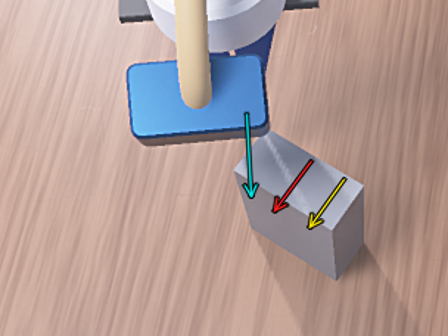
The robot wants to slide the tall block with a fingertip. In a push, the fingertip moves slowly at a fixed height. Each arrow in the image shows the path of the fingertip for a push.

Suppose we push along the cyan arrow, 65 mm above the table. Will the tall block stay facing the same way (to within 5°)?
No
